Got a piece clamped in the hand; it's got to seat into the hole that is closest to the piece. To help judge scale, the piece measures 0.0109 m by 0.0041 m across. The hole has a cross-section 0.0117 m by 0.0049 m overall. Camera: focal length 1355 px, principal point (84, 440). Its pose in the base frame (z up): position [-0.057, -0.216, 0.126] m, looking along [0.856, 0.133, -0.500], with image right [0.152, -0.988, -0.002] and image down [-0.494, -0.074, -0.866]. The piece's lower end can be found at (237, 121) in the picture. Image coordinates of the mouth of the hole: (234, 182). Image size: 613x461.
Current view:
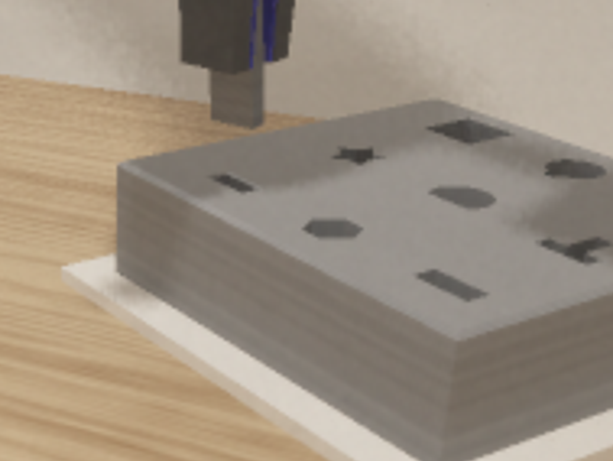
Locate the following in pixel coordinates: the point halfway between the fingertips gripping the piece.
(234, 60)

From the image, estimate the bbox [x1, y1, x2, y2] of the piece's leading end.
[211, 114, 265, 129]

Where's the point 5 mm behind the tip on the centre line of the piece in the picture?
(237, 98)

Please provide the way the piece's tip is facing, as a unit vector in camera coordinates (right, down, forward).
[0.09, 0.84, 0.54]

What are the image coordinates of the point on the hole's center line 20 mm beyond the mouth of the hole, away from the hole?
(240, 87)

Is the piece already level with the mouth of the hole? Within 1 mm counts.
no

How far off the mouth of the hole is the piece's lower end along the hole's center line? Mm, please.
12.8 mm

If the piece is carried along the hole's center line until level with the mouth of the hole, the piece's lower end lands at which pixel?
(234, 181)

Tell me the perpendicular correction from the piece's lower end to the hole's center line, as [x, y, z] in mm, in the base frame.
[-0.2, -0.1, 0.0]

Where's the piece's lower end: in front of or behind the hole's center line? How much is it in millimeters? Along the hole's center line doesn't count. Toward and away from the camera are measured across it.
behind, 0.2 mm

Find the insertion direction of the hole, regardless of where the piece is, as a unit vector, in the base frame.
[0.00, 0.00, -1.00]

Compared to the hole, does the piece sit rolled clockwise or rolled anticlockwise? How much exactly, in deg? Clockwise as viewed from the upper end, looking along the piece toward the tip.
Unclear from this view: somewhere between 6° anticlockwise and 35° anticlockwise. I'd look again from closer, or from another side.
